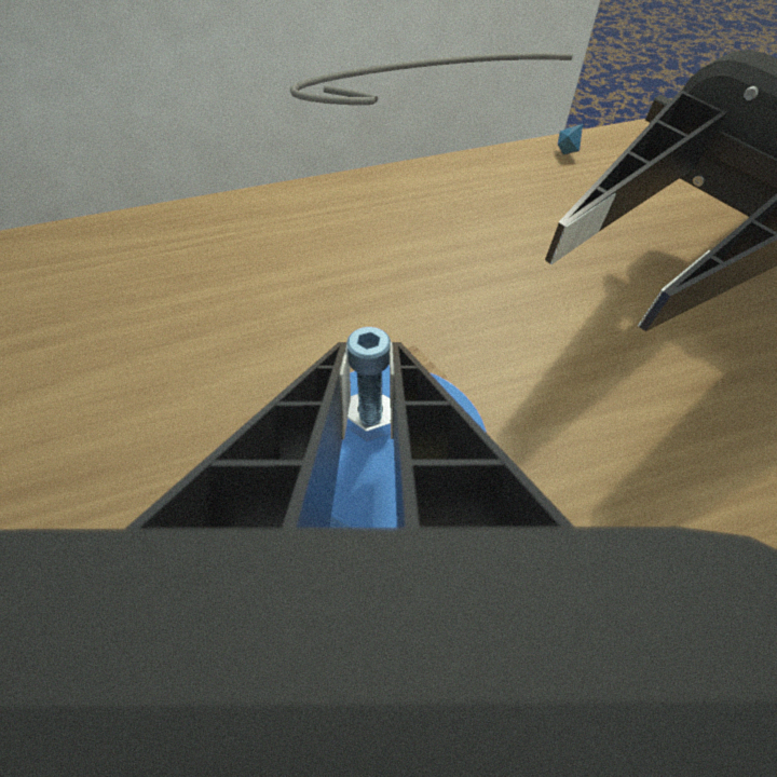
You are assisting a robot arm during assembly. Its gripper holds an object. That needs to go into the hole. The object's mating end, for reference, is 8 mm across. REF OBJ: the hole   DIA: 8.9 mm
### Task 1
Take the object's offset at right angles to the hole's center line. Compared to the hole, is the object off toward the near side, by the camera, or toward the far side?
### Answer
Toward the near side, 3.2 mm.

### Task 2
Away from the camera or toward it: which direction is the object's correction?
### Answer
Away from the camera.

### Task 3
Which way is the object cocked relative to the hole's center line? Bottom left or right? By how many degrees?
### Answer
0°

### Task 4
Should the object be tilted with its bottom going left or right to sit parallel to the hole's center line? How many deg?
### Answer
0°

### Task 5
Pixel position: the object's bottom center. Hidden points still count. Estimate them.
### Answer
(370, 415)

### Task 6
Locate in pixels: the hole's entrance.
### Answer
(370, 408)

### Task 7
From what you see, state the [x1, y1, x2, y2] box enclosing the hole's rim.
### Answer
[357, 397, 383, 419]

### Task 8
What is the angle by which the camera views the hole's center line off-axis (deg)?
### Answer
35

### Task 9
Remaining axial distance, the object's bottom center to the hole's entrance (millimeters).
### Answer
0.3 mm

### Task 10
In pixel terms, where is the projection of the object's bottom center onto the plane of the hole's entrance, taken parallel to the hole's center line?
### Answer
(370, 416)
